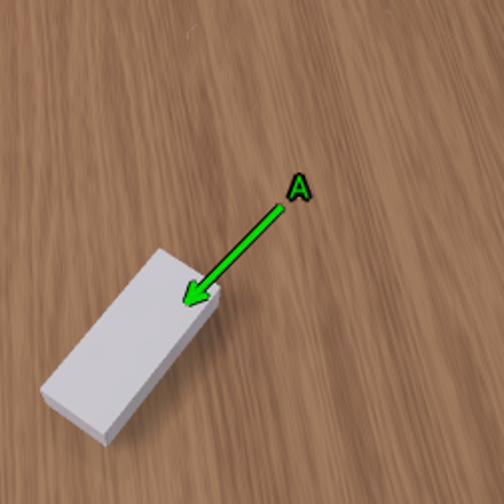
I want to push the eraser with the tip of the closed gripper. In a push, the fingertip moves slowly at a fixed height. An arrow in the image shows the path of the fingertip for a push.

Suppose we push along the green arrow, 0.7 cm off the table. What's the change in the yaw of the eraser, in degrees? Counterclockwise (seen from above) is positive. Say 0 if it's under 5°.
0
